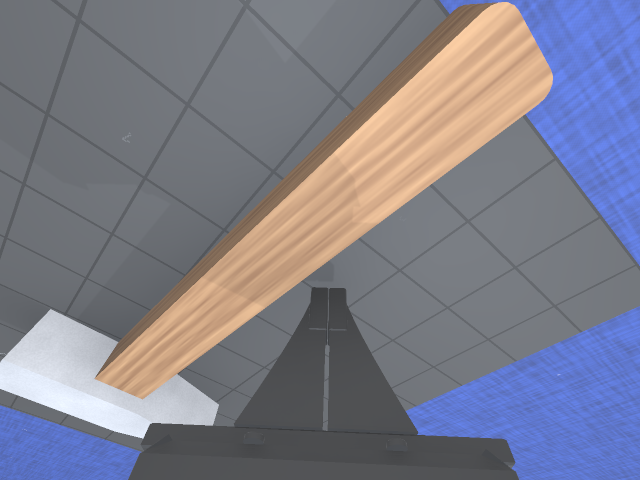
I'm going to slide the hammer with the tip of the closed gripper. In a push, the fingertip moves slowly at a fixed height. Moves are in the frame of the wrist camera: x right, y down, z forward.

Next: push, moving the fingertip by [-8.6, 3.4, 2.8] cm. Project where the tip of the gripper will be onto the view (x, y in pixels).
[155, 352]

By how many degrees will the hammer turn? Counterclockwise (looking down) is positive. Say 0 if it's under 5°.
23

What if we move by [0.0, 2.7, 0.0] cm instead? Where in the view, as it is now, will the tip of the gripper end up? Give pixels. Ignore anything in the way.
[328, 360]

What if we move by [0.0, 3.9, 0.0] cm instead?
[328, 391]

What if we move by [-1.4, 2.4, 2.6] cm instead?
[299, 335]

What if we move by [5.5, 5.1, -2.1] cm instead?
[492, 455]
